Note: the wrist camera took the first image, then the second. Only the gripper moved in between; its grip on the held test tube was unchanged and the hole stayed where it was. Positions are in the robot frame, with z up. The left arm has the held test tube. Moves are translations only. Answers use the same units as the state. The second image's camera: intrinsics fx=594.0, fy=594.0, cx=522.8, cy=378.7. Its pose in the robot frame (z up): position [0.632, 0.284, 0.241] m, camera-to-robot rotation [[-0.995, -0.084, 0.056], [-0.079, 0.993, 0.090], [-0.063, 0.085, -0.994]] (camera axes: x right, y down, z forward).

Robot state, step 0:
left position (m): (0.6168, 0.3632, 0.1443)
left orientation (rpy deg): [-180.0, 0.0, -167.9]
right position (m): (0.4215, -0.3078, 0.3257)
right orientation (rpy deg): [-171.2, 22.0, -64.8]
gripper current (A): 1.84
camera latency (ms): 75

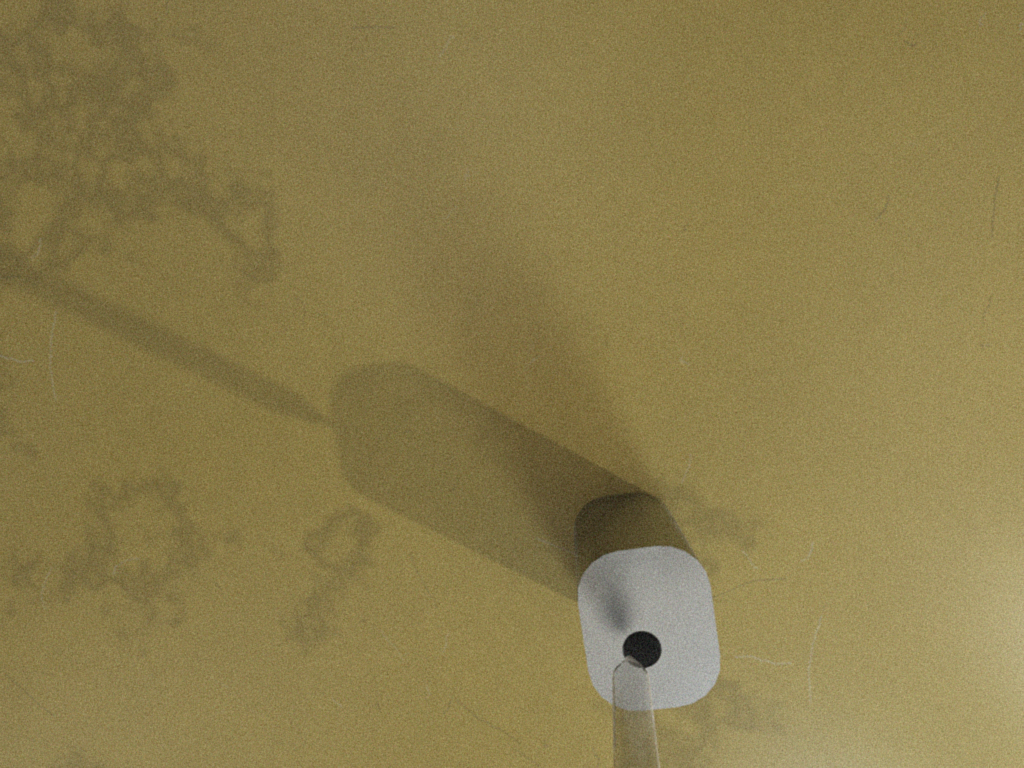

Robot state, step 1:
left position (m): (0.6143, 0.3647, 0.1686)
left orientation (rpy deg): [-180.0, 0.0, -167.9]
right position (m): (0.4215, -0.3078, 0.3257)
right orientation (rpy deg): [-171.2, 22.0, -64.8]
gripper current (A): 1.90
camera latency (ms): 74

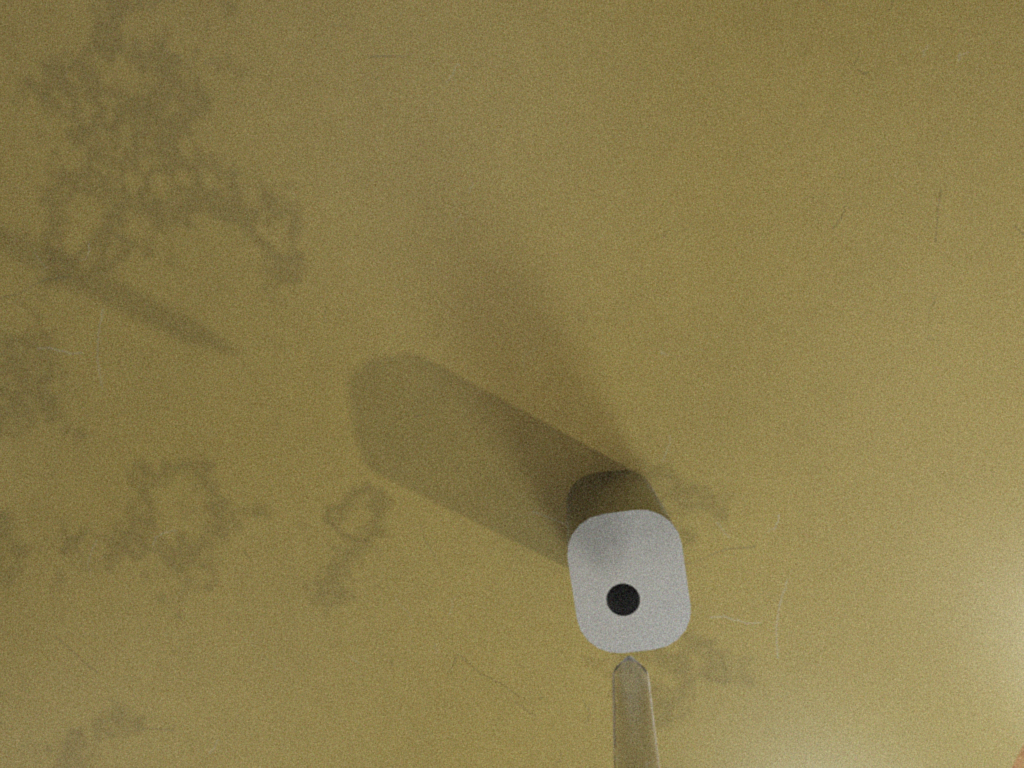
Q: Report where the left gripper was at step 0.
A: (0.6168, 0.3632, 0.1443)
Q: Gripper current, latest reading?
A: 1.90 A
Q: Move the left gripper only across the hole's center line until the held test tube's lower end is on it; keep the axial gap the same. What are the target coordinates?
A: (0.6126, 0.3642, 0.1686)
